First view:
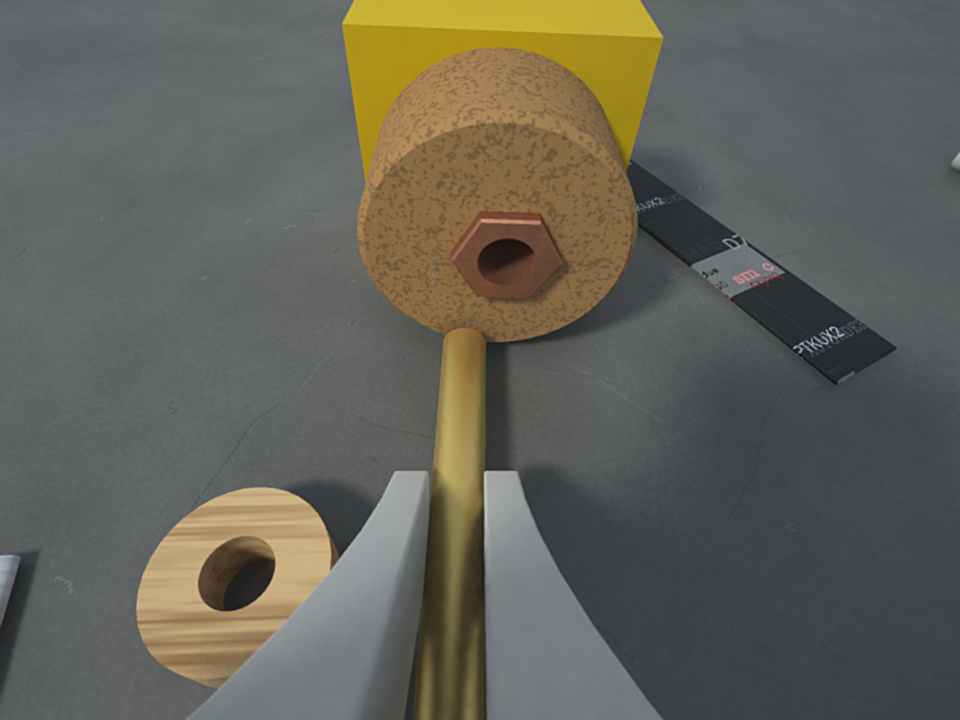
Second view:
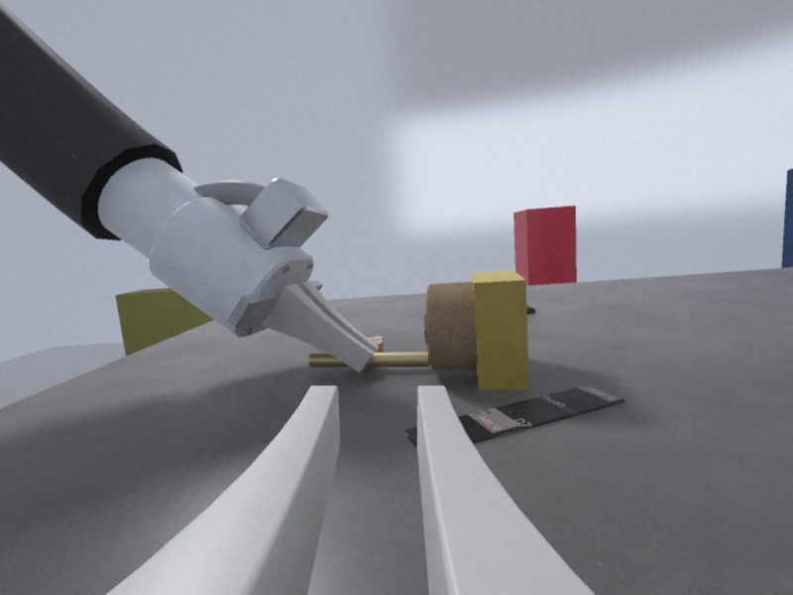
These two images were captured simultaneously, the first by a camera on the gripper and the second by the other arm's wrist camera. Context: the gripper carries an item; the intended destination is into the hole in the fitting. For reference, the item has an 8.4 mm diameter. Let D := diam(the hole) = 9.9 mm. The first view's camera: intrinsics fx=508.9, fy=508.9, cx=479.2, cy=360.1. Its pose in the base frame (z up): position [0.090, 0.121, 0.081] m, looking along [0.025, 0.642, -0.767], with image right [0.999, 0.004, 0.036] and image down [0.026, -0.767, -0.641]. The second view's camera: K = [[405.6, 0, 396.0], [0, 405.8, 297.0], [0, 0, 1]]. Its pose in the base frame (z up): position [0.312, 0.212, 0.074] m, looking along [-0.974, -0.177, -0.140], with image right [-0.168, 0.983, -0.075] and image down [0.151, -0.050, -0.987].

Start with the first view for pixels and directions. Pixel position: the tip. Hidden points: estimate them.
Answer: [464, 342]

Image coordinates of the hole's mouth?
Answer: [506, 263]

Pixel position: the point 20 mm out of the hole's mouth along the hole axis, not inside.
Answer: [511, 354]

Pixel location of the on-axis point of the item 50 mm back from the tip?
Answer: [452, 621]

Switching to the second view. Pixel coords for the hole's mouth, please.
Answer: [425, 327]

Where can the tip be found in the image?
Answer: [428, 359]

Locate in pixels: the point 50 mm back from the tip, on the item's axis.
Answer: [344, 359]

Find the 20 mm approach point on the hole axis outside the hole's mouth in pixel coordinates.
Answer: [389, 328]

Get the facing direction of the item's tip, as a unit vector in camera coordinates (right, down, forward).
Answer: [0.98, -0.04, -0.19]

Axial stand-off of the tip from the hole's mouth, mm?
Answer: 0.2 mm

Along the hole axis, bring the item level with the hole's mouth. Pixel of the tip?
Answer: [429, 359]

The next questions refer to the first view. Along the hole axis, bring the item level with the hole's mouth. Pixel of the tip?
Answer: [464, 342]

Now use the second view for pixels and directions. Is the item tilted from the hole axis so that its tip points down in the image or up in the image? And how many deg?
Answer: Down, 1°

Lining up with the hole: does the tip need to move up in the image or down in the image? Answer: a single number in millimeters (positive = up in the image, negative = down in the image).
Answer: 17.6

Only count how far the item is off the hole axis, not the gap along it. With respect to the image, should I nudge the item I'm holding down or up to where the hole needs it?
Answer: up

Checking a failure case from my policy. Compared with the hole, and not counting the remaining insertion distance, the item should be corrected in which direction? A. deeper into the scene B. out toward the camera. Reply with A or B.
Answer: B

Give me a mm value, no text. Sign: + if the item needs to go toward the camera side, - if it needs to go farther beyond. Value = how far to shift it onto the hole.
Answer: 11.7

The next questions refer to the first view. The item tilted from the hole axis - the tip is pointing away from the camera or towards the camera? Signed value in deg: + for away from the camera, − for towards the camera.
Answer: 1
